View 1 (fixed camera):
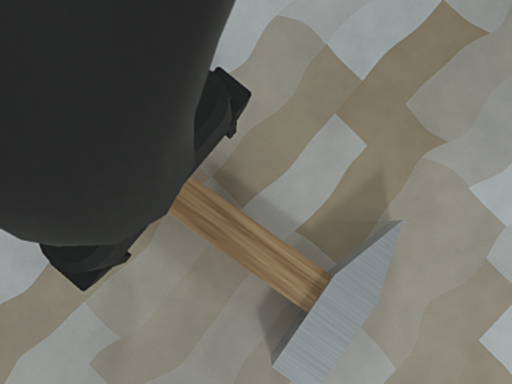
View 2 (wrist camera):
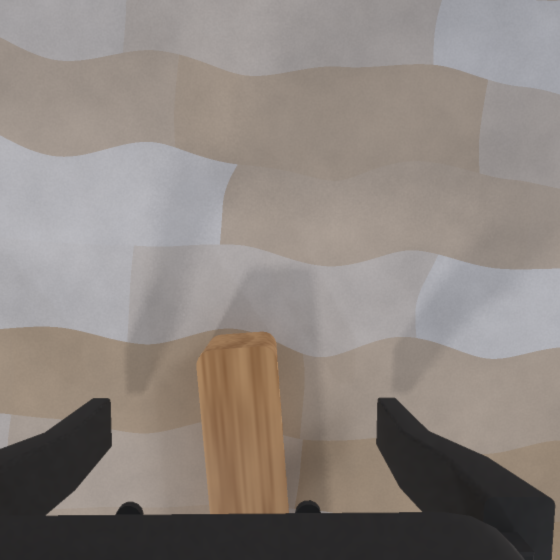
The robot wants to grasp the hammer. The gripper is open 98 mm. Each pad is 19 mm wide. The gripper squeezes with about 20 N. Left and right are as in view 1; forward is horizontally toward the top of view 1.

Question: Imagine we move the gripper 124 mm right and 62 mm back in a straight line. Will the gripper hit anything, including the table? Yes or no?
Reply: Yes
